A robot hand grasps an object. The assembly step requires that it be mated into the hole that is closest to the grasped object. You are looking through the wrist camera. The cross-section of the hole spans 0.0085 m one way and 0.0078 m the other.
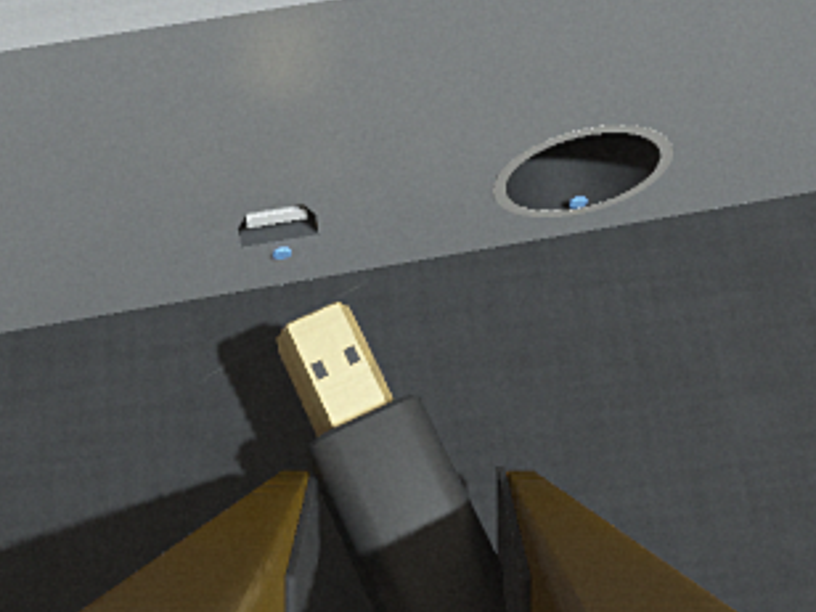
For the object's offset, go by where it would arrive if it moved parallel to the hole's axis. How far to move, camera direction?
3.0 mm away from the camera.
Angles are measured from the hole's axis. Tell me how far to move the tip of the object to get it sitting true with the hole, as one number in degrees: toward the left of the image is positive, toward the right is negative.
-15°
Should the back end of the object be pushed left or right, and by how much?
Left, 15°
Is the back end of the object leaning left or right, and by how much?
Right, 15°
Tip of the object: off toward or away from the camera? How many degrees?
Toward, 6°
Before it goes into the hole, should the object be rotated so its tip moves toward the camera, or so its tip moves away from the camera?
It should be rotated so its tip moves away from the camera.
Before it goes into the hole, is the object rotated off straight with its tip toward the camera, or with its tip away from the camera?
It's rotated with its tip toward the camera.
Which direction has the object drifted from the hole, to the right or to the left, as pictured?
It has drifted to the right.
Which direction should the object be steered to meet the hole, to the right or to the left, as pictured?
It should be steered to the left.
